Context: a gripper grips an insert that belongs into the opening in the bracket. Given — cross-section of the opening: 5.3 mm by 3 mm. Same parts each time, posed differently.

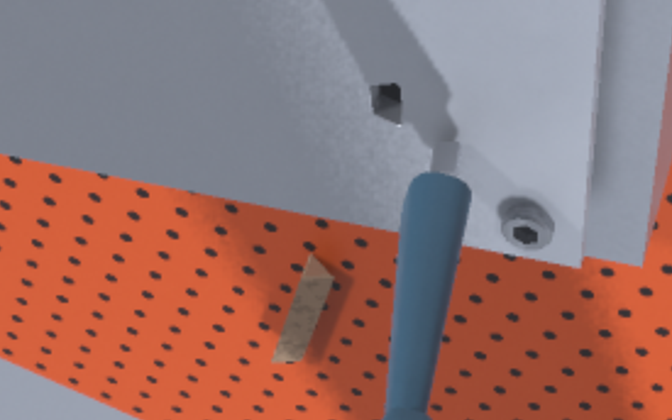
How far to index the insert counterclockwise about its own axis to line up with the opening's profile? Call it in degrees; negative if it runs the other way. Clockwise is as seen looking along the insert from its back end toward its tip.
+16
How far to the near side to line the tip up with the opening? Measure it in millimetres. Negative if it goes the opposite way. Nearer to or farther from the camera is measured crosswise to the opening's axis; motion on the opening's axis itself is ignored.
+2.5
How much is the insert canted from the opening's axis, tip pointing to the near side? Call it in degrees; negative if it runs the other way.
-6
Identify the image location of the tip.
(443, 156)
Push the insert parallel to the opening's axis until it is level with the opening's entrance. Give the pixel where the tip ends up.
(446, 147)

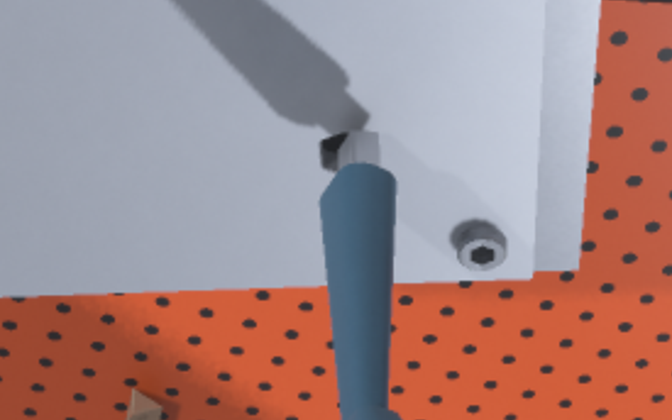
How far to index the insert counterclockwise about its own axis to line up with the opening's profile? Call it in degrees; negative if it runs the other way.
+30
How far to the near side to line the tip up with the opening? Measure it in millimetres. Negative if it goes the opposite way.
-2.5
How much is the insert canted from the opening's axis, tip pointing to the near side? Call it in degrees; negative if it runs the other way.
+3
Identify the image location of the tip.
(356, 144)
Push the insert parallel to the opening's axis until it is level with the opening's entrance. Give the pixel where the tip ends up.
(356, 135)

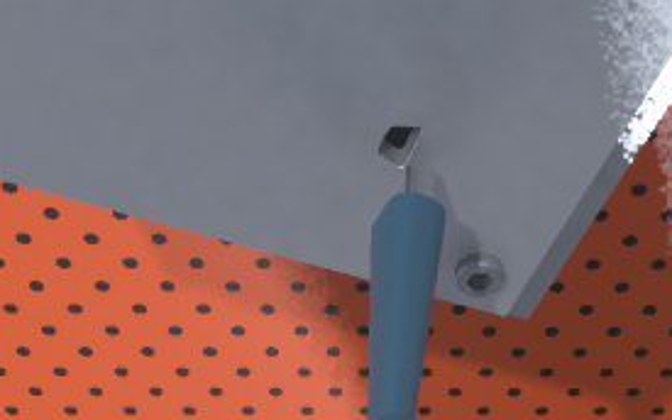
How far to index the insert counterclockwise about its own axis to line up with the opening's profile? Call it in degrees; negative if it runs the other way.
+4
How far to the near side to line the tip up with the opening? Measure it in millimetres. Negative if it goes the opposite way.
+2.7
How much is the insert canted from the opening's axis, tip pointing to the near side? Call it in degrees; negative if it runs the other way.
-2
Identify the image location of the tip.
(412, 180)
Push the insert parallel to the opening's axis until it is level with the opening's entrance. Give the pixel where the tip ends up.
(412, 166)

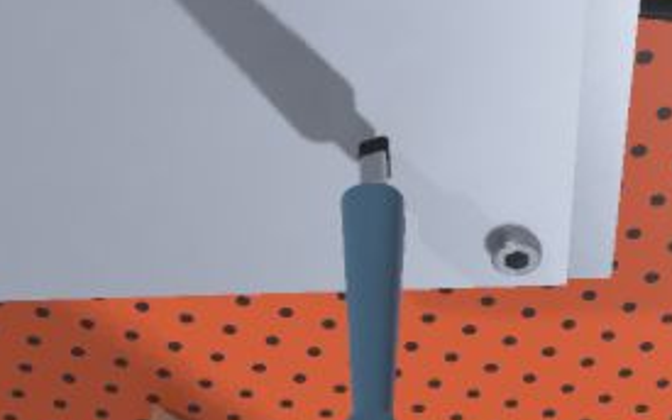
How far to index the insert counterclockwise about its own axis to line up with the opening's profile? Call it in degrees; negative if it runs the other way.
0
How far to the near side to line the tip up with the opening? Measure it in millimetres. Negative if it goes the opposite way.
0.0
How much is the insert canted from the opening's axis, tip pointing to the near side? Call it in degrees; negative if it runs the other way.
0
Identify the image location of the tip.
(373, 169)
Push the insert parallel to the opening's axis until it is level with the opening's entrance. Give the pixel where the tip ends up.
(373, 158)

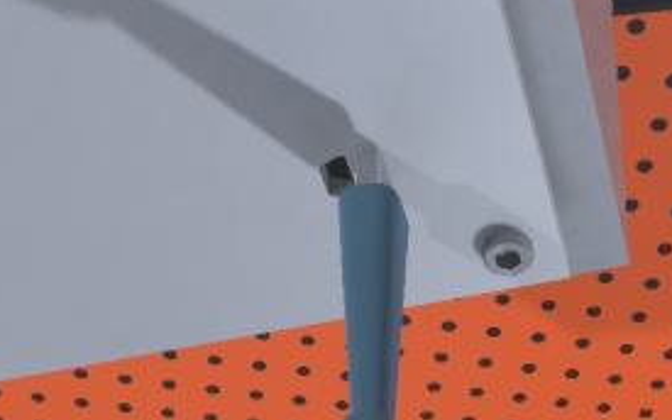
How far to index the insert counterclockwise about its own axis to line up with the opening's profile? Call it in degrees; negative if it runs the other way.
+1
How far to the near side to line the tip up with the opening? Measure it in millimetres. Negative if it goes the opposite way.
-1.9
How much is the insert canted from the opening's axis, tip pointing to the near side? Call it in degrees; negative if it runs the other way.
+2
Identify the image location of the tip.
(373, 169)
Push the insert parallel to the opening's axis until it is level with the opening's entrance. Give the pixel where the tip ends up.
(374, 167)
